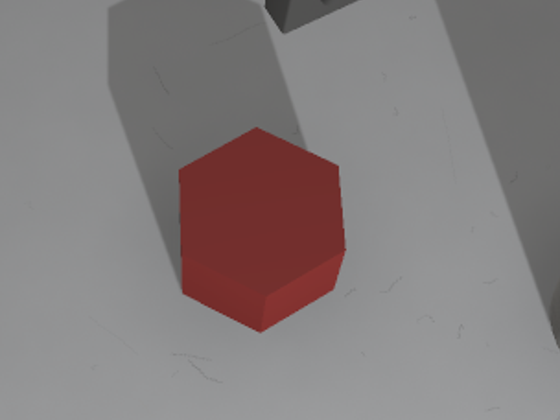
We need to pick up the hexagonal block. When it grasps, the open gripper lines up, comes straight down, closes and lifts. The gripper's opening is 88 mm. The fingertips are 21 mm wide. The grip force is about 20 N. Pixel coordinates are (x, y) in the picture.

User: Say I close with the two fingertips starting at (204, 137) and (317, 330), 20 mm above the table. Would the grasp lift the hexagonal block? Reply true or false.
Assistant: true
